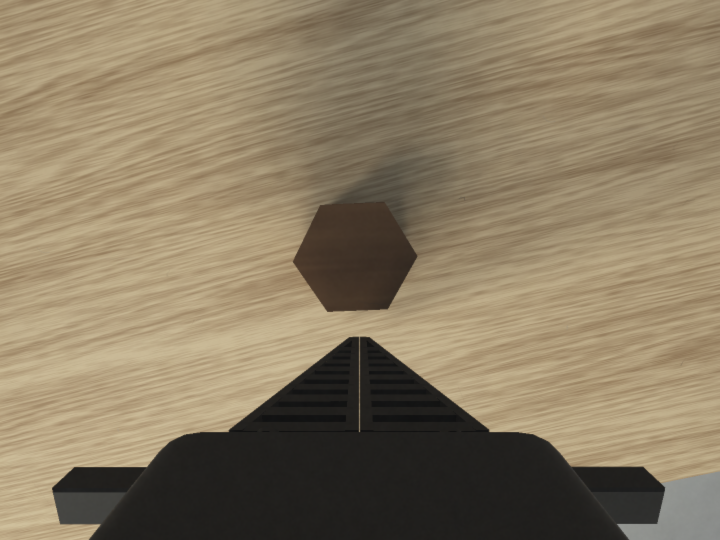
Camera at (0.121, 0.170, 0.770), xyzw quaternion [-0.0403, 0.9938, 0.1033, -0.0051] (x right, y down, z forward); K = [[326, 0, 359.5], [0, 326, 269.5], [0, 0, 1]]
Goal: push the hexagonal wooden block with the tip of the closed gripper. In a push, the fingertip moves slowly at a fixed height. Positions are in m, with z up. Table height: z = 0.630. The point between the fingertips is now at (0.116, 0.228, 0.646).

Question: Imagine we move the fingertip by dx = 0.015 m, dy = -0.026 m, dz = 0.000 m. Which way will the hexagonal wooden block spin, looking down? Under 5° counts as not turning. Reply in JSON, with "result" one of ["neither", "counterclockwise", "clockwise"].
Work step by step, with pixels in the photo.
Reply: The push goes from (359, 345) to (326, 280).
In the photo, it goes mostly up.
The center of mass is at (355, 252).
The push's line passes left of the center of mass.
Pushing up, left of the center of mass, turns it clockwise.
Answer: {"result": "clockwise"}

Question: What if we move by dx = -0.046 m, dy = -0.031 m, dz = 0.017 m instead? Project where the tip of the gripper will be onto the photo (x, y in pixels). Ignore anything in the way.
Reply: (501, 292)

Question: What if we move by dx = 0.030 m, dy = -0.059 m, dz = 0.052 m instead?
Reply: (245, 187)
